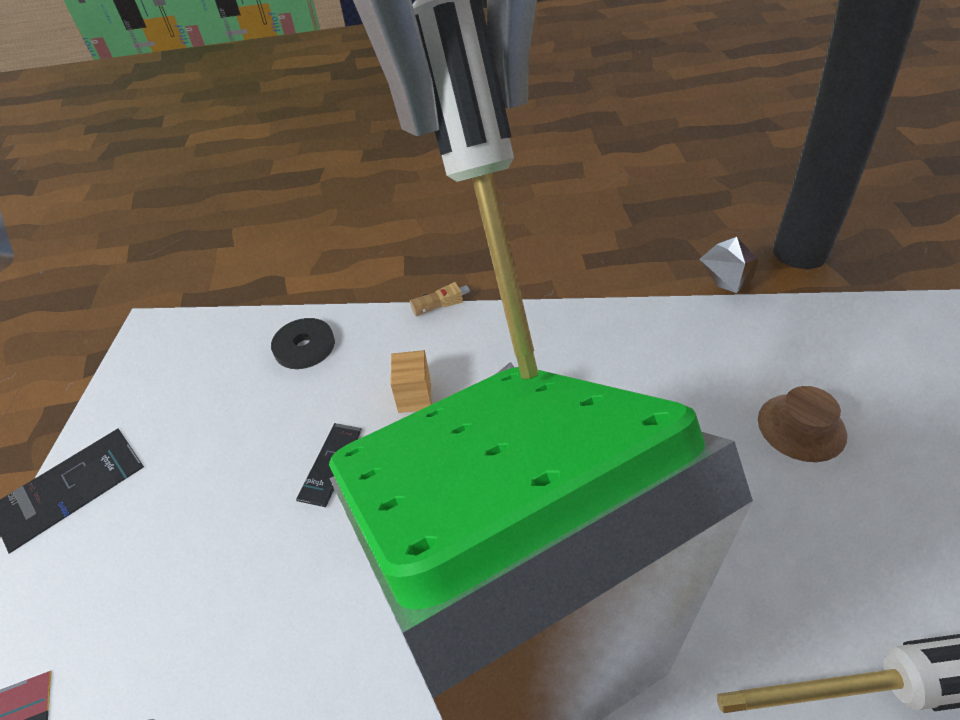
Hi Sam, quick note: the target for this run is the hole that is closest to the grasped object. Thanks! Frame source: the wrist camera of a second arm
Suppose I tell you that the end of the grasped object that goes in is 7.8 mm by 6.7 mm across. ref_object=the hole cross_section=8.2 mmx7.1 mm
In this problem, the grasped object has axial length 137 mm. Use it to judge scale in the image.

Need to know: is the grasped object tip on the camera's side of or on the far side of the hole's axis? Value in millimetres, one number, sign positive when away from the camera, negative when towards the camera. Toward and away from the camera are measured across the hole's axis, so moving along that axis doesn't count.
6.4
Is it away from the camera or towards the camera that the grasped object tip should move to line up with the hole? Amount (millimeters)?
towards, 6.4 mm
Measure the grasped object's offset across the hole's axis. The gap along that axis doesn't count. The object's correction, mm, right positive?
3.9 mm
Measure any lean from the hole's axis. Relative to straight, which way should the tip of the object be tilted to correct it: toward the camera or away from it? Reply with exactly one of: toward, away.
toward
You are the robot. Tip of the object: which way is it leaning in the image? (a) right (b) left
b
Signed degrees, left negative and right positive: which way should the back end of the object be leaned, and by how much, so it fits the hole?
-6.8°
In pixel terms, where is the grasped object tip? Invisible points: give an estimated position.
x=530, y=376
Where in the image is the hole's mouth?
x=544, y=387
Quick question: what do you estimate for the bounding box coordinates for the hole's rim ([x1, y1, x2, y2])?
[535, 382, 553, 391]
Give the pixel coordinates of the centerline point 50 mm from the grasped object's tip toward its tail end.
x=500, y=252
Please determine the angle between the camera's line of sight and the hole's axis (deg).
73.5°
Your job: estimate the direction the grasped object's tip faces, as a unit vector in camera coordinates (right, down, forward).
[0.24, 0.93, 0.27]
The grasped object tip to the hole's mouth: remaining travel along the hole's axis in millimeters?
4.2 mm
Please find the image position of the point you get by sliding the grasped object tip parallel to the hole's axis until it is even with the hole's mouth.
x=533, y=386
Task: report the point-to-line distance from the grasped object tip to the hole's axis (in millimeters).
7.5 mm
